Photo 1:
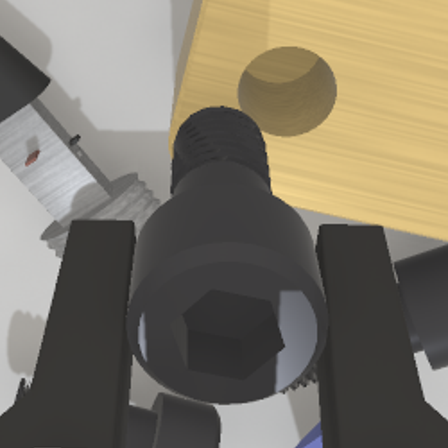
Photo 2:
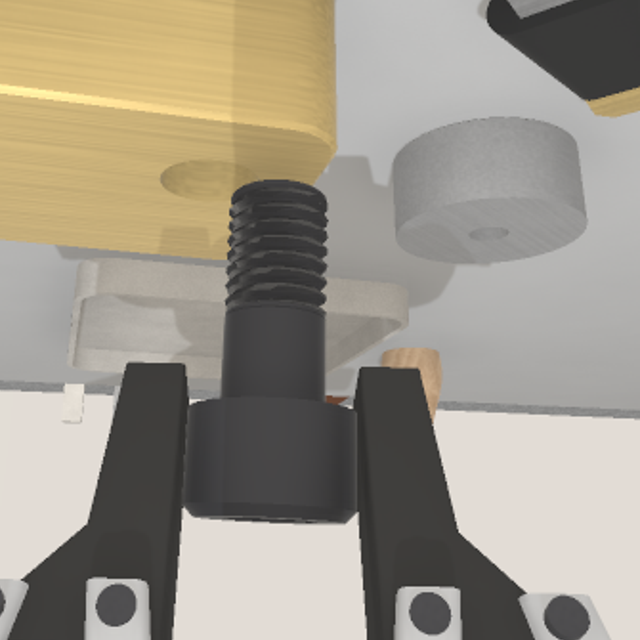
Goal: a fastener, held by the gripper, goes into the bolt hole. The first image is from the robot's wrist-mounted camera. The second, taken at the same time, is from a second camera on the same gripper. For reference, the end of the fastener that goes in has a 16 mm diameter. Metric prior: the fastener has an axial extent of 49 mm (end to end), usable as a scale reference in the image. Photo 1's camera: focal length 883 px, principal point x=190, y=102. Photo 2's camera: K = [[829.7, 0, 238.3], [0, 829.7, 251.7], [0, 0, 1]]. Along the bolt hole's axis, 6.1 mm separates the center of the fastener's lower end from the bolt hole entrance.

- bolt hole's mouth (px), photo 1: x=287, y=92
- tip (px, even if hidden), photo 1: x=219, y=145
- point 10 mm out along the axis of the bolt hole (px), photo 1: x=291, y=117
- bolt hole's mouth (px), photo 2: x=210, y=181
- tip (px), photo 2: x=278, y=198
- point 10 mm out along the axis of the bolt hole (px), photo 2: x=207, y=236
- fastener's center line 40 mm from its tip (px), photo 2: x=270, y=452
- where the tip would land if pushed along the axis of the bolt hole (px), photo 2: x=279, y=163
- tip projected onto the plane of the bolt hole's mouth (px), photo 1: x=219, y=129
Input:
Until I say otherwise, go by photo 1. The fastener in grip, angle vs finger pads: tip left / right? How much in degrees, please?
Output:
left, 1.3 degrees
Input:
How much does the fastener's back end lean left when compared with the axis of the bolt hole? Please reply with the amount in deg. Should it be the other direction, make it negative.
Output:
-1.3
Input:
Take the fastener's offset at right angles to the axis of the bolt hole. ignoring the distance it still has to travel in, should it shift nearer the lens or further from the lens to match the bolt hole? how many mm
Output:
nearer the lens, 6 mm
